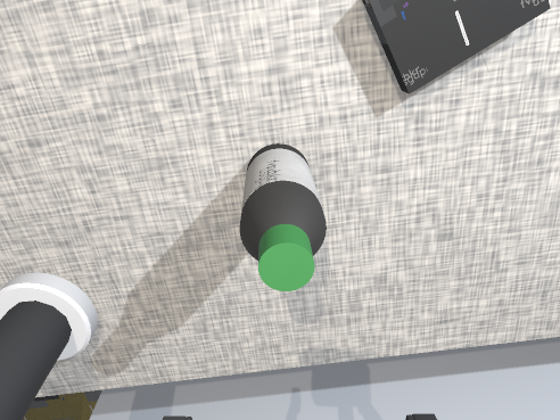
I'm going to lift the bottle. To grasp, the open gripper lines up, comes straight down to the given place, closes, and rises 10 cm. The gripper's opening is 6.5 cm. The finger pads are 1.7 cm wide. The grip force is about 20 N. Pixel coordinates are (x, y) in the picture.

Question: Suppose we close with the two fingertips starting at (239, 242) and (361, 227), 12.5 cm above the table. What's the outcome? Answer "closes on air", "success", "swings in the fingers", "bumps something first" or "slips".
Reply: success
